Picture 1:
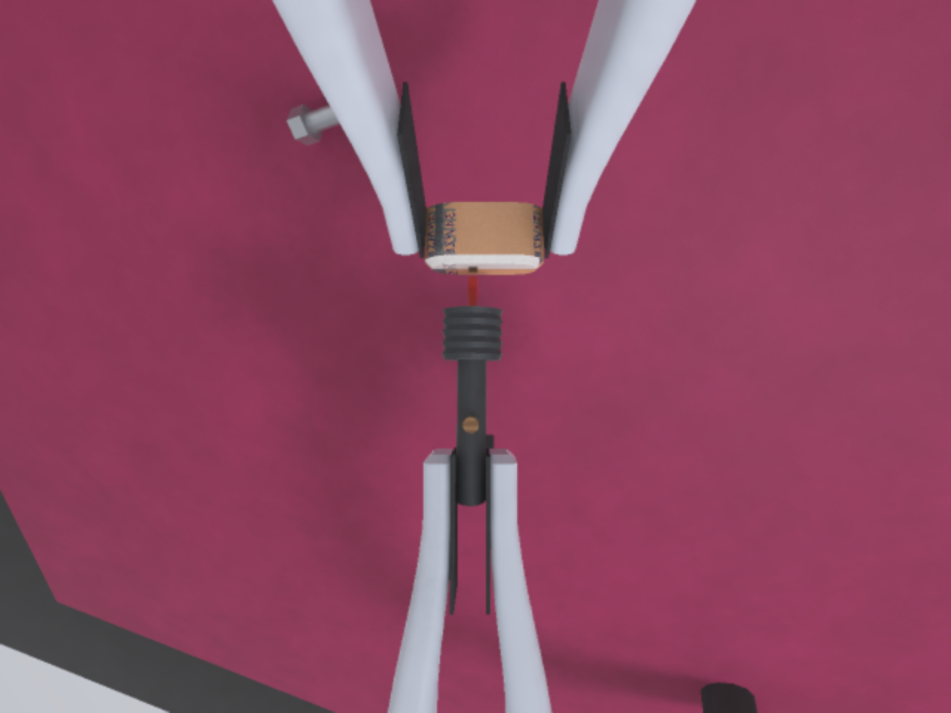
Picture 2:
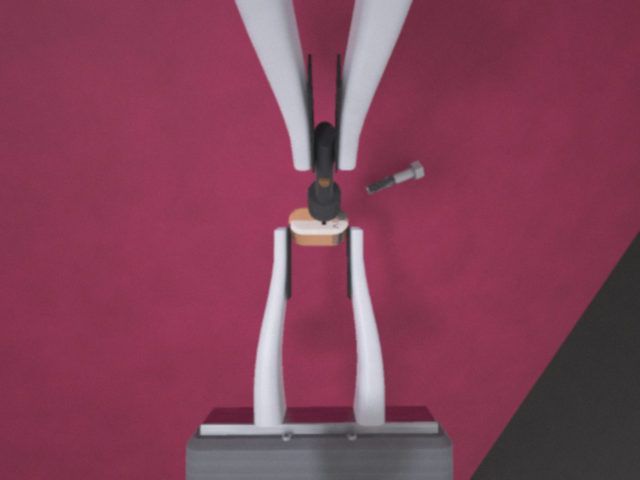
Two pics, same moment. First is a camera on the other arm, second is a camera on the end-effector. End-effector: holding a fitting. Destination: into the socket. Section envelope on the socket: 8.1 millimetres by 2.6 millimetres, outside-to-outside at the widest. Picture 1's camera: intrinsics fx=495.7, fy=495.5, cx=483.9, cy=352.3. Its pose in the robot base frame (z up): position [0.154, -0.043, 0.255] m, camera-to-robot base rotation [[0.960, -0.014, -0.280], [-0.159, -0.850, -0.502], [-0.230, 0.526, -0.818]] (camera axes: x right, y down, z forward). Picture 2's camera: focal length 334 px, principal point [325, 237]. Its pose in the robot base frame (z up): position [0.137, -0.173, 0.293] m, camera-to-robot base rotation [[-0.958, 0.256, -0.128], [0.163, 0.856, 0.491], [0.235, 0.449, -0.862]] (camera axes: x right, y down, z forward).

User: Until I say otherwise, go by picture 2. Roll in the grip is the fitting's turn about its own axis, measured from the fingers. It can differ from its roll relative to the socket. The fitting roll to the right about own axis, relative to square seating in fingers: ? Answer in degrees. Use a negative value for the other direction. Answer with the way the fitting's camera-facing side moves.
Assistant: 0
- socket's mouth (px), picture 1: [473, 269]
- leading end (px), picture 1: [473, 278]
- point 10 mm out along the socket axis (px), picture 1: [473, 305]
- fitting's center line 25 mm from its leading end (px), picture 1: [472, 368]
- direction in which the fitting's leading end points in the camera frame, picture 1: [0.01, -1.00, 0.05]
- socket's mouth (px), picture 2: [324, 218]
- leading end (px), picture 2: [324, 215]
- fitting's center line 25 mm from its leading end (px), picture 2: [324, 189]
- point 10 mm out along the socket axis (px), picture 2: [323, 208]
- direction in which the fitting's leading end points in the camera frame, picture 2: [-0.01, 0.45, 0.89]
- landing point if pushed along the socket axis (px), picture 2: [324, 218]
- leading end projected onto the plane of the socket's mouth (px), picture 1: [473, 269]

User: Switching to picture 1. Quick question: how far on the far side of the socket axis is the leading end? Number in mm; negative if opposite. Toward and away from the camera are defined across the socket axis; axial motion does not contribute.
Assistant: 0.0
